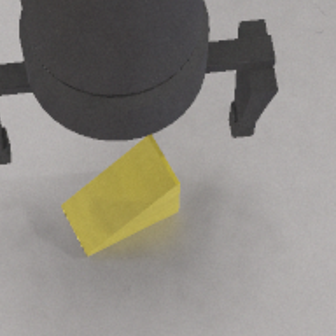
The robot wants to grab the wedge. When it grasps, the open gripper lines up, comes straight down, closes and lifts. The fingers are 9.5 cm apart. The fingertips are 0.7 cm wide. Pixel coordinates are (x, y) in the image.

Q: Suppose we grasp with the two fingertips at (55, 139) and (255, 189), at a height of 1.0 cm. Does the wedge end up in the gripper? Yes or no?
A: No
